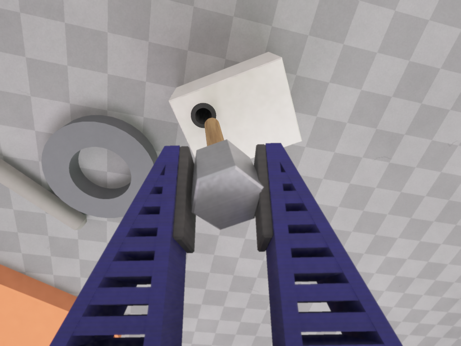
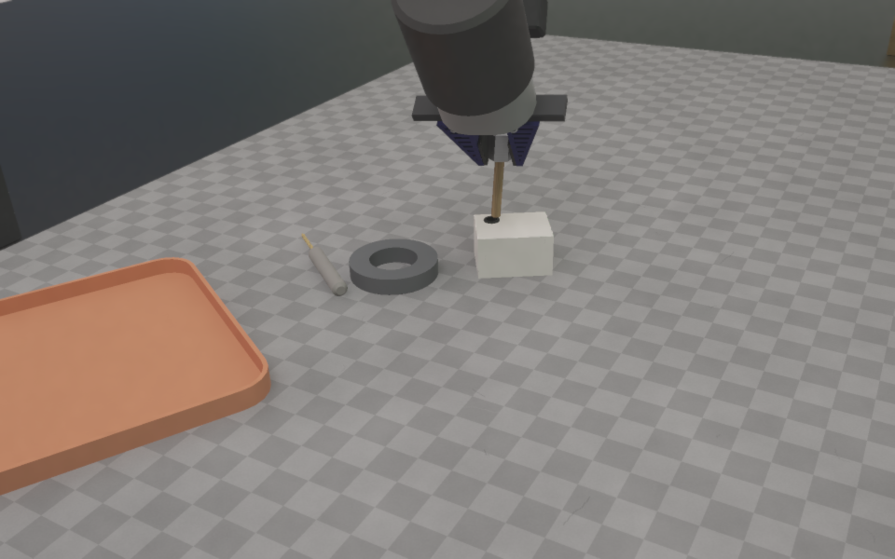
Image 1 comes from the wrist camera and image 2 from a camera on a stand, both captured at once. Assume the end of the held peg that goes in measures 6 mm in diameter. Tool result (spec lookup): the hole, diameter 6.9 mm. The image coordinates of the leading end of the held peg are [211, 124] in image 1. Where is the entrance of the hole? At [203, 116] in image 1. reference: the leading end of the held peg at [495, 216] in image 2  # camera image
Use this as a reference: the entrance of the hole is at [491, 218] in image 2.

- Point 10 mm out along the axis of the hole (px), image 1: [202, 123]
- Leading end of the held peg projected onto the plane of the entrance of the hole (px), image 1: [211, 122]
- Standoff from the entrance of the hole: 3 mm

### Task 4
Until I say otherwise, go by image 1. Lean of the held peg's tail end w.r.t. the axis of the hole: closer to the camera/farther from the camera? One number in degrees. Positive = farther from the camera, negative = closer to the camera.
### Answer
-1
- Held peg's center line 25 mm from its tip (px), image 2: [498, 179]
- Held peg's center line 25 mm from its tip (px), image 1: [216, 147]
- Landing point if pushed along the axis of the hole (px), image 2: [495, 221]

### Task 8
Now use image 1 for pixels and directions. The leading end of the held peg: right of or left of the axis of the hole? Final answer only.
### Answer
Right

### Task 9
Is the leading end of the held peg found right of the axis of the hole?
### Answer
Yes
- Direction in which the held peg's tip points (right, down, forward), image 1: [-0.12, -0.45, 0.88]
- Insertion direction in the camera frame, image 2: [0.03, 0.88, 0.48]

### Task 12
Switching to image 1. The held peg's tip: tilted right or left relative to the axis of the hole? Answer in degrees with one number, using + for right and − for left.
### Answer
-3

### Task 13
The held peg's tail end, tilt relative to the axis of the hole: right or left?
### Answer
Right

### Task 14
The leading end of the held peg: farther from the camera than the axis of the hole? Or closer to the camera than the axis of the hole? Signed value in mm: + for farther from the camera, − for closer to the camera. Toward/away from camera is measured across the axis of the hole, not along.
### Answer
2

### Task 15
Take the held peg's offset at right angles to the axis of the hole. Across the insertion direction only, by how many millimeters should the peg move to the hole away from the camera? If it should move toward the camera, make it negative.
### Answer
-2 mm
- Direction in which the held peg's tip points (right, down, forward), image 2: [-0.04, 0.88, 0.48]
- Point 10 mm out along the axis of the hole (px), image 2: [491, 204]
